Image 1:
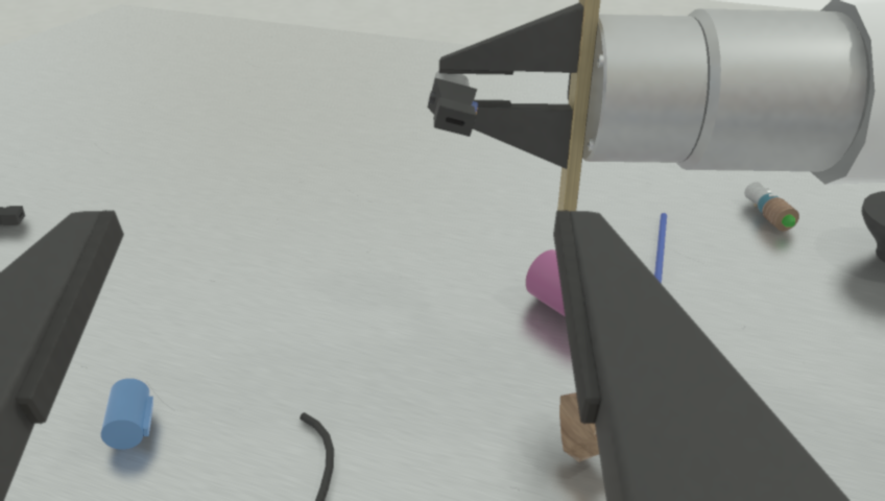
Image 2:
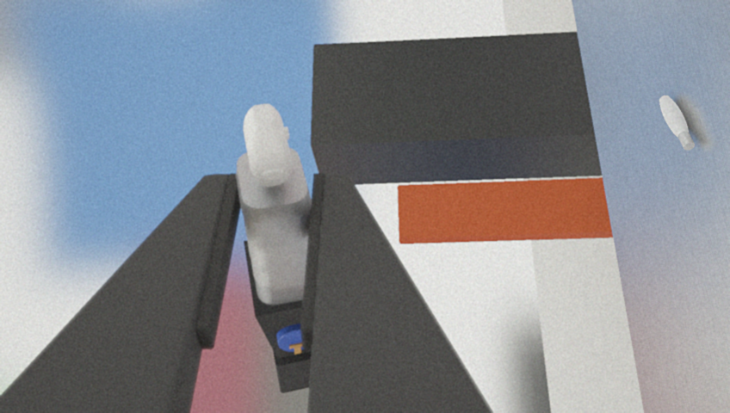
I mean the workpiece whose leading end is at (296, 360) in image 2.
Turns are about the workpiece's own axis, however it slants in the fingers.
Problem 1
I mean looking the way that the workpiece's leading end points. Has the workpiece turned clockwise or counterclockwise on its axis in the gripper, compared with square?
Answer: counterclockwise
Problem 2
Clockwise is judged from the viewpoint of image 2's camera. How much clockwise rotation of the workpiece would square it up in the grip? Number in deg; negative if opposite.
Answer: +13.8
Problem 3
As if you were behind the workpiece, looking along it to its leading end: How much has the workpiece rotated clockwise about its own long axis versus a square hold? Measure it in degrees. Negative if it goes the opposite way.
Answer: -13.8
